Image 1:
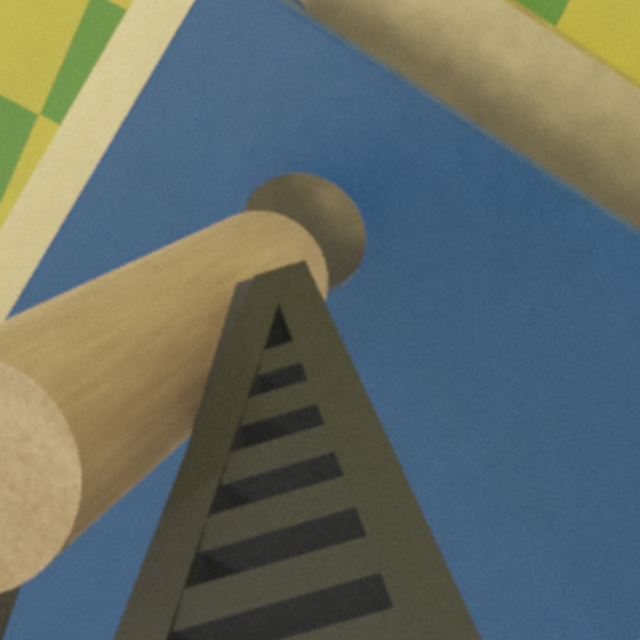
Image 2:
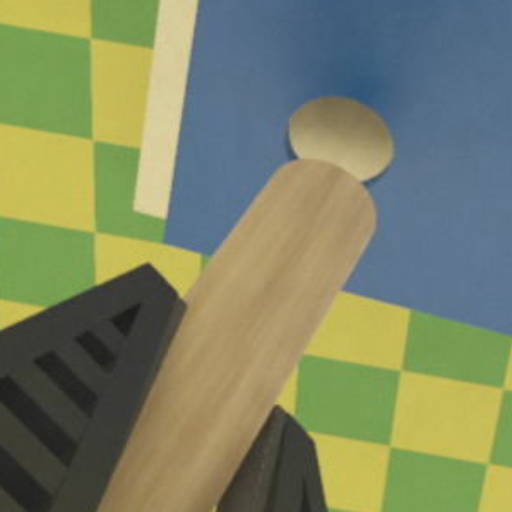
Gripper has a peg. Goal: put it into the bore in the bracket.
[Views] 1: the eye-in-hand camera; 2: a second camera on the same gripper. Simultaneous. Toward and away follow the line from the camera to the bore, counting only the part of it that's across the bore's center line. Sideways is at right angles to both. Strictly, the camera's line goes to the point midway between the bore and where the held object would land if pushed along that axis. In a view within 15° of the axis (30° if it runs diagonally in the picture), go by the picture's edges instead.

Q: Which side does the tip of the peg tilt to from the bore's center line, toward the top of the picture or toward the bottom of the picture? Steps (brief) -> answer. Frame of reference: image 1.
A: Tip at [259, 279]
50 mm back along its center line: [22, 436]
If it were straight, that would be at [17, 592]
The difference has a component of 150.1 px toward the top of the picture
At about 17.61 px/mm, that's 150.1 / 17.61 = 8.5 mm
Its tail end leans asin(8.5 / 50) = 10° that way, so its tip points toward the bottom of the picture
So: down
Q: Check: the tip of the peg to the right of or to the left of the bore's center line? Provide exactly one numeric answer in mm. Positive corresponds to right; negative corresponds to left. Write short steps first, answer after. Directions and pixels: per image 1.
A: Tip at [259, 279], bore at [301, 236]
Gap along the axis ≈ 11.6 mm
Pushed straight in, it lands at [292, 238]
Its miss has a component of 9.1 px left
Scale that way ≈ 10.67 px/mm
Offset = 9.1 / 10.67 = 0.9 mm
So: -0.9
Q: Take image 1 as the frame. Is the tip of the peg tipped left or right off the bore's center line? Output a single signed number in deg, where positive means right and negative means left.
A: -1
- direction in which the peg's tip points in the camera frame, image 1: [0.11, -0.04, 0.99]
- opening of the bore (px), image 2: [338, 145]
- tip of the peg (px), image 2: [321, 207]
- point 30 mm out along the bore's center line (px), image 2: [273, 310]
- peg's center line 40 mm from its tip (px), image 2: [129, 499]
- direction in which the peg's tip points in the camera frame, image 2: [0.27, -0.52, 0.81]
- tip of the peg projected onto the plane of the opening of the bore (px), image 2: [342, 152]
